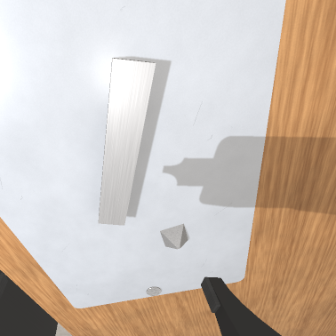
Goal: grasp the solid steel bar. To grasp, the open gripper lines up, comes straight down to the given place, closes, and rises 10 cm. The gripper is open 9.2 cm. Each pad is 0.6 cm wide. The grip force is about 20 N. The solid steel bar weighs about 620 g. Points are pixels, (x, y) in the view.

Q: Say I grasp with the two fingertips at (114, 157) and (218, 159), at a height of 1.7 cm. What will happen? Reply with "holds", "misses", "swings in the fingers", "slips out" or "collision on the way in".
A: collision on the way in
